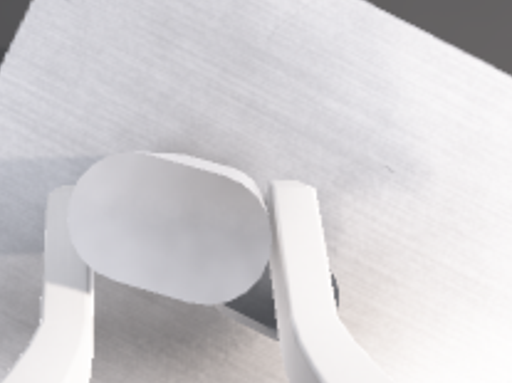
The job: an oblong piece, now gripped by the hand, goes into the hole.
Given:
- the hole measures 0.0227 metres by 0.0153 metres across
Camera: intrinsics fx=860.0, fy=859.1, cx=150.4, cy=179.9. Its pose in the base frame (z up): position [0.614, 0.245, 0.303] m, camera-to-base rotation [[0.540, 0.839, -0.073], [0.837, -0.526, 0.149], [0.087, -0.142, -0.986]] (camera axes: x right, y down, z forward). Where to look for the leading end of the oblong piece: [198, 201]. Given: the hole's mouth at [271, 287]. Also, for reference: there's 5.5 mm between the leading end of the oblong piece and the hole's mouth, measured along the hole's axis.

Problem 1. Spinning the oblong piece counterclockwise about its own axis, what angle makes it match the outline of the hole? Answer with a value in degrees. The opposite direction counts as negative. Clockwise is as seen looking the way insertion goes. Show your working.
Across its leading end, its midline runs from [136, 183] to [260, 218]
Matched to the hole, that would run from [141, 171] to [255, 230]
So it's rolled about 12° counterclockwise
Answer: -12
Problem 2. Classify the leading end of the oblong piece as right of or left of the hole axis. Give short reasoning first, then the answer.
Leading end at [198, 201], hole at [271, 287]
Gap along the axis ≈ 5.5 mm
Pushed straight in, it lands at [197, 196]
Its miss has a component of 74.8 px left
Scale that way ≈ 6.2 px/mm
Offset = 74.8 / 6.2 = 12.1 mm
Answer: Left
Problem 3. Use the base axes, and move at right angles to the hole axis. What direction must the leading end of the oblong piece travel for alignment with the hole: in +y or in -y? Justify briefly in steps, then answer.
Move right ≈ 12.1 mm, along [0.55, 0.83, 0.13]
Move down in the image ≈ 14.9 mm, along [0.83, -0.51, -0.25]
y: 12.1 × 0.83 + 14.9 × -0.51 = 2.4 mm
Answer: +y
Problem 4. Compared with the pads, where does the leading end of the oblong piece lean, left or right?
Right
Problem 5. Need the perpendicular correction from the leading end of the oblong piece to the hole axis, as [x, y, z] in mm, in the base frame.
[18.8, 2.5, -2.2]
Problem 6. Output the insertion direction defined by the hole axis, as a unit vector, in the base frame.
[-0.14, 0.24, -0.96]
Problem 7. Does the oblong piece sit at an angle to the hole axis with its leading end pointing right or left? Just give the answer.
Right
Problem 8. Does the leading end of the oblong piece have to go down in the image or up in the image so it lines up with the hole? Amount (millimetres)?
14.9 mm down
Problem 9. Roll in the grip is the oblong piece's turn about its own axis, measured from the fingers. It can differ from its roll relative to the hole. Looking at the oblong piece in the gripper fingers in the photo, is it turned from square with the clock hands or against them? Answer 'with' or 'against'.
with
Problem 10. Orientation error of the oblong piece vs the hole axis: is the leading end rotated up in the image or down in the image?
Down
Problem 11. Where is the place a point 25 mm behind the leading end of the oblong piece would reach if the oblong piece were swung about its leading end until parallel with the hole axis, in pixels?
[200, 228]
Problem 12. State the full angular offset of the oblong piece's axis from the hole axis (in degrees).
6
